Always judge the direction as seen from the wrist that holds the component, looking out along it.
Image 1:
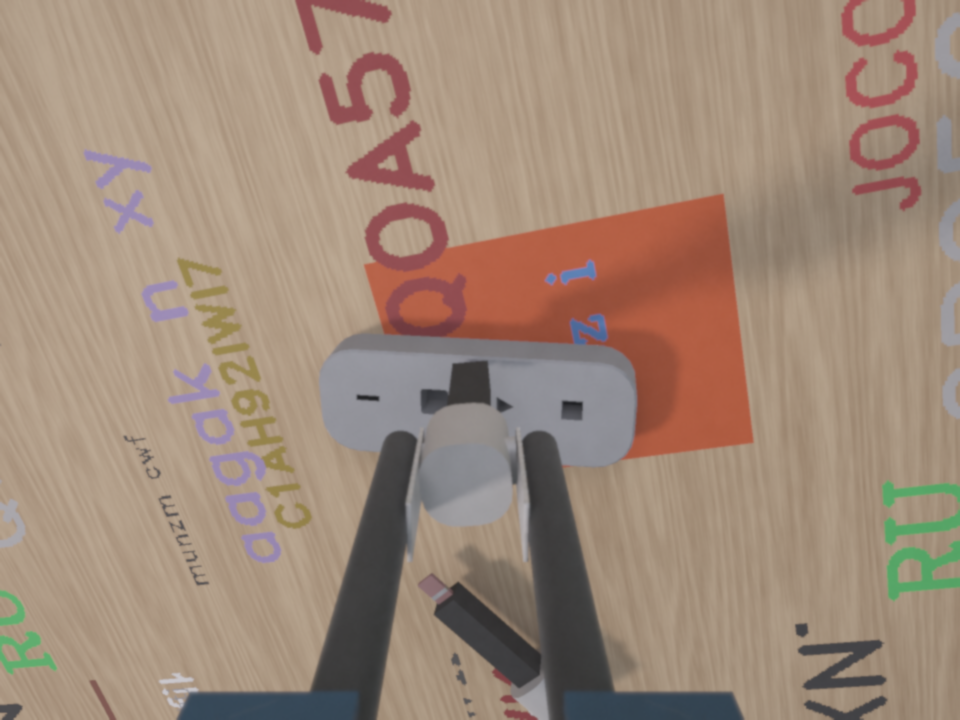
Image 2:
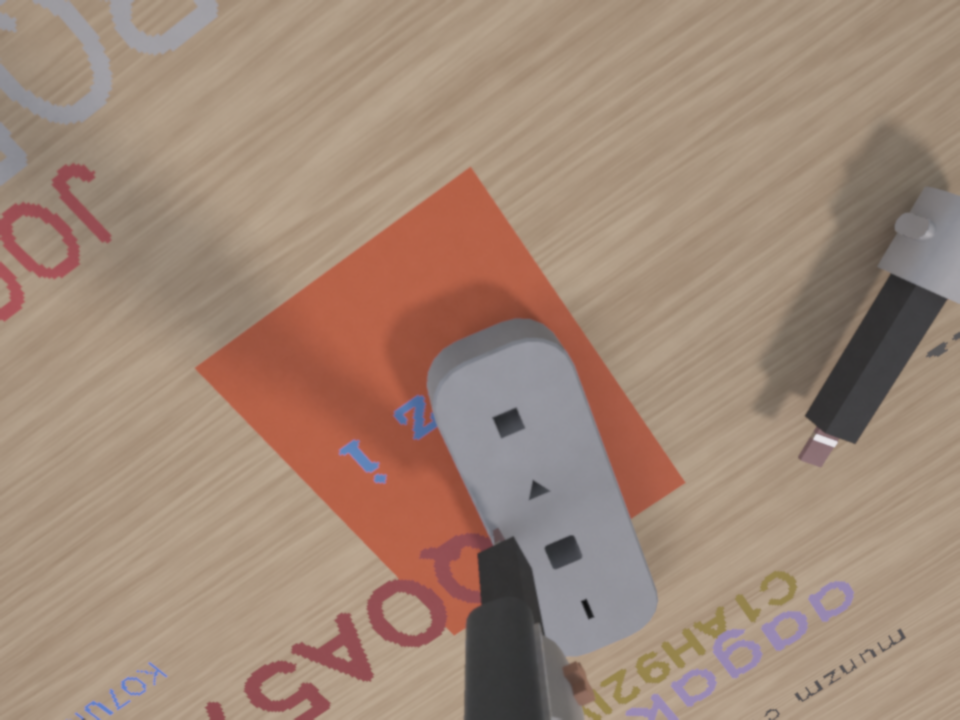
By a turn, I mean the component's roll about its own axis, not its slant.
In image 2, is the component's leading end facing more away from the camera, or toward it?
away
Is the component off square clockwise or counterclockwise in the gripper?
counterclockwise
